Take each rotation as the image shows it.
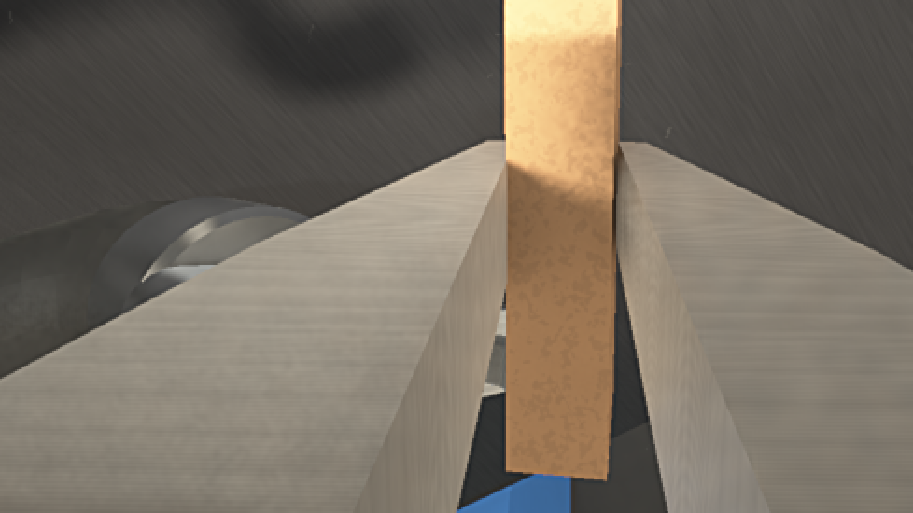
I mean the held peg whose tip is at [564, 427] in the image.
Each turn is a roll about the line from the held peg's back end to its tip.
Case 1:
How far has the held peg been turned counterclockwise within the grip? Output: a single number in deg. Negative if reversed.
-6
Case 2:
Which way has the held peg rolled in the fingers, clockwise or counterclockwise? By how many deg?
clockwise, 6 deg
